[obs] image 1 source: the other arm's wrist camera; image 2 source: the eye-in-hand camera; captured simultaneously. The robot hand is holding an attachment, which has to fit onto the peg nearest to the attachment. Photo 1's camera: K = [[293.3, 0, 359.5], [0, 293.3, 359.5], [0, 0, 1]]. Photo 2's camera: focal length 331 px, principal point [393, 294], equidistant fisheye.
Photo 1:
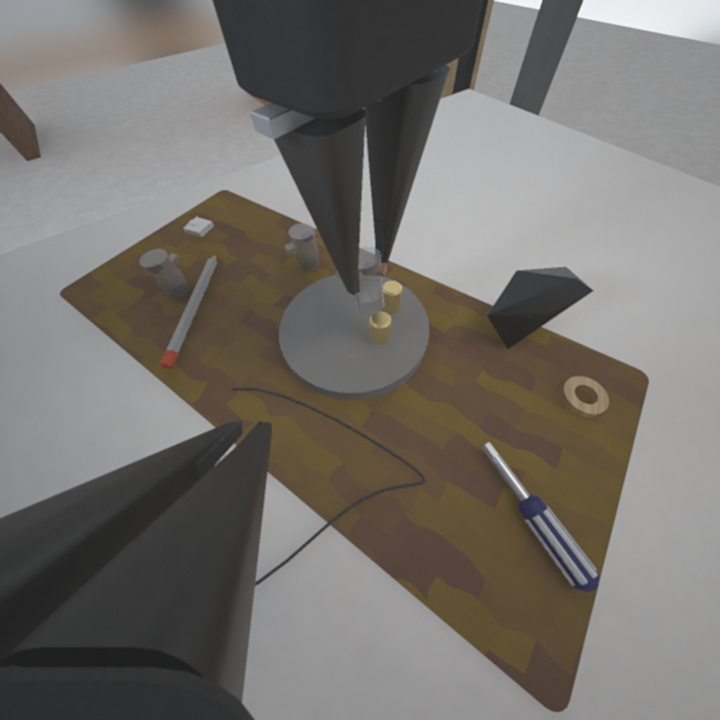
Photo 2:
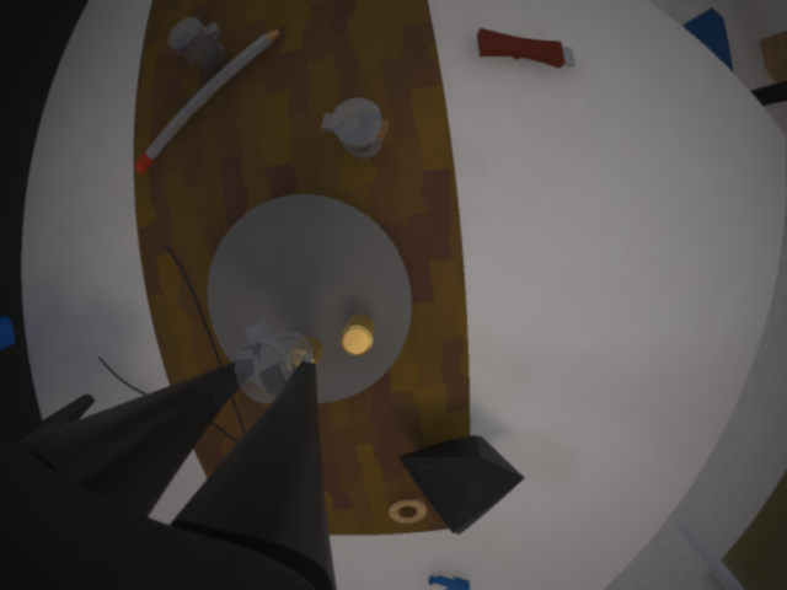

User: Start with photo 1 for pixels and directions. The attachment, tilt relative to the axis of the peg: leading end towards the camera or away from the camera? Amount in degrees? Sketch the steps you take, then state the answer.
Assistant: Leading end at [370, 305]
30 mm back along its center line: [364, 273]
If it were straight, that would be at [369, 276]
The difference has a component of 3.3 px away from the camera
At about 1.02 px/mm, that's 3.3 / 1.02 = 3.2 mm
Its tail end leans asin(3.2 / 30) = 6° that way, so its leading end points towards the camera
So: Towards, 6°
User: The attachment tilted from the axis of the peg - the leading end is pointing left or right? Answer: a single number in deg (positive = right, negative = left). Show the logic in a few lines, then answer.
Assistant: Leading end at [370, 305]
30 mm back along its center line: [364, 273]
If it were straight, that would be at [369, 276]
The difference has a component of 4.8 px left
At about 1.44 px/mm, that's 4.8 / 1.44 = 3.3 mm
Its tail end leans asin(3.3 / 30) = 6° that way, so its leading end points right
So: 6
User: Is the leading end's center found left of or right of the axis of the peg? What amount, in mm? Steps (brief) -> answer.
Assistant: Leading end at [370, 305], peg at [380, 318]
Gap along the axis ≈ 7.6 mm
Pushed straight on, it lands at [370, 312]
Its miss has a component of 10.3 px left
Scale that way ≈ 1.26 px/mm
Offset = 10.3 / 1.26 = 8.2 mm
So: Left, 8.2 mm
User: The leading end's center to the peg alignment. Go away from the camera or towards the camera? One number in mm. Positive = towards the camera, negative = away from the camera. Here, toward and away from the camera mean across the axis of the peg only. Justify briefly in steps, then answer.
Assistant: Photo 1: leading end at [370, 305], peg at [380, 318]
Photo 2: leading end at [292, 352], peg at [298, 364]
Let g be the gap along the axis, d the offset away from photo 1's camera, and s the offset to the right in photo 1
s ≈ -8.1 mm
In photo 1 it looks 9.4 mm out along the axis: 0.63 g + 0.78 d + 0.02 s = 9.4
In photo 2 it looks -3.5 mm out along the axis: 0.47 g - 0.85 d + 0.22 s = -3.5
Solving: g = 7.5 mm, d = 6.2 mm
So: 6.2
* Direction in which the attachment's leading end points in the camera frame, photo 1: [0.15, 0.60, 0.78]
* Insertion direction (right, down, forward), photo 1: [0.04, 0.52, 0.86]
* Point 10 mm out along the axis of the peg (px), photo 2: [293, 372]
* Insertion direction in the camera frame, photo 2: [0.00, -0.19, 0.98]
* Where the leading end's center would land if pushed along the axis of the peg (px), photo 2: [296, 347]
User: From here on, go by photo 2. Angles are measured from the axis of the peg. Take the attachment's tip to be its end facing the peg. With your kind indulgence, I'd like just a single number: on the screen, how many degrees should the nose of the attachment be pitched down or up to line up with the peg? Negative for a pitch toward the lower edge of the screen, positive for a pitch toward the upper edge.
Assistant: +9°
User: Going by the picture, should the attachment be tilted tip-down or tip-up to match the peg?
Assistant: tip-up
